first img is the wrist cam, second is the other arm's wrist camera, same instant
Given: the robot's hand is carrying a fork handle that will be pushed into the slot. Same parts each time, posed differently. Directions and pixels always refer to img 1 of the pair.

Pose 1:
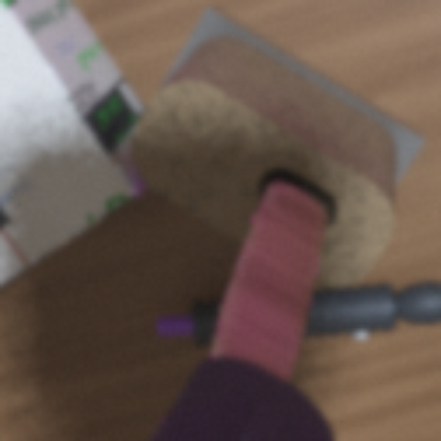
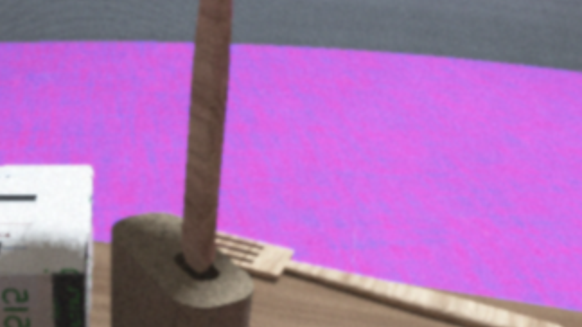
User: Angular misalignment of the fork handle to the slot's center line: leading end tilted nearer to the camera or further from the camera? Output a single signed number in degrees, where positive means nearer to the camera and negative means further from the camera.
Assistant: 0.0
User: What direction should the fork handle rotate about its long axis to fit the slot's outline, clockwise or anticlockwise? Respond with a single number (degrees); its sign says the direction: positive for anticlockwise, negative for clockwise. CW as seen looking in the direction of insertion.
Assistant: 0.0
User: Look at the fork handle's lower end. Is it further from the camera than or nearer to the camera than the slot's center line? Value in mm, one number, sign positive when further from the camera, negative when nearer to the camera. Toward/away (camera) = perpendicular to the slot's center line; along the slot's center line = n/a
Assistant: 0.0
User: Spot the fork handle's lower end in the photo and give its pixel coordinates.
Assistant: (297, 199)
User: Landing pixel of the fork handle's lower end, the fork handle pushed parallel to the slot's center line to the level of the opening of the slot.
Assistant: (297, 199)
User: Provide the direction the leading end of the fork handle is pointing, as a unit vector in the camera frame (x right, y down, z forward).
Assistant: [0.00, -0.25, 0.97]
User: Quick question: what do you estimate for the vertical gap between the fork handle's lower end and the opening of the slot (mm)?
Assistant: 0.2 mm

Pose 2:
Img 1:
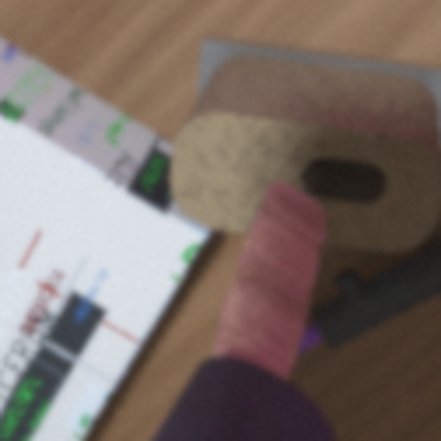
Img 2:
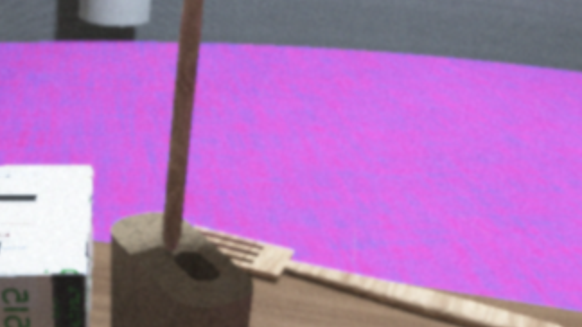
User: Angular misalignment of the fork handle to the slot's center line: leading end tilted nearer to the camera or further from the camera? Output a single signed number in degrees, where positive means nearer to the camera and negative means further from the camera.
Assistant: -2.5
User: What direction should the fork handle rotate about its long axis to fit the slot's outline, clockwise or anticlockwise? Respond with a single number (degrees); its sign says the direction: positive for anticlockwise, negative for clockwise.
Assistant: 28.6
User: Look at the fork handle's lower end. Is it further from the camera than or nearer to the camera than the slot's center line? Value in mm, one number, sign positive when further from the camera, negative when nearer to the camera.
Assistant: 3.6
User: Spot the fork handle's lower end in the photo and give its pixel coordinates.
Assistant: (297, 199)
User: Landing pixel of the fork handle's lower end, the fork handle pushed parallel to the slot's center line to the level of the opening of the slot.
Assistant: (299, 193)
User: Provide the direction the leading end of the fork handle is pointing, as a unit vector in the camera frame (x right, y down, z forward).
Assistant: [0.00, -0.25, 0.97]
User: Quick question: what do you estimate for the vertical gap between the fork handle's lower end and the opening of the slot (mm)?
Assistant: 3.0 mm
